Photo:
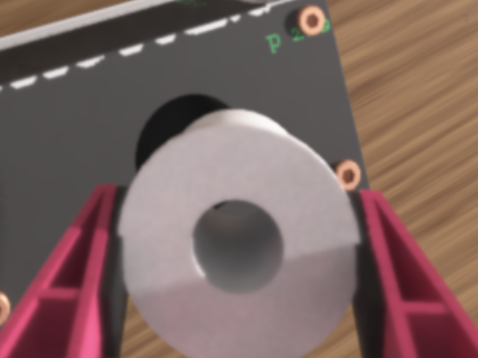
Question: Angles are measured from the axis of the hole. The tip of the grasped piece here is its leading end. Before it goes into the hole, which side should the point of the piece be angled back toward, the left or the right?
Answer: It should be angled back toward the left.
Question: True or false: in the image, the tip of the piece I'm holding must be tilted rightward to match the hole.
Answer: False
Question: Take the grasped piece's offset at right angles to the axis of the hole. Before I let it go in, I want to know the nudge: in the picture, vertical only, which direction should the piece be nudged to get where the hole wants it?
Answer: Down
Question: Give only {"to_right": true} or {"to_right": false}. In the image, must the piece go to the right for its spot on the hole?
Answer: {"to_right": true}
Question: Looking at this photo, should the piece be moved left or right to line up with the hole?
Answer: It should be moved right.
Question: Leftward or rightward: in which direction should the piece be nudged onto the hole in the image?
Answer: Rightward
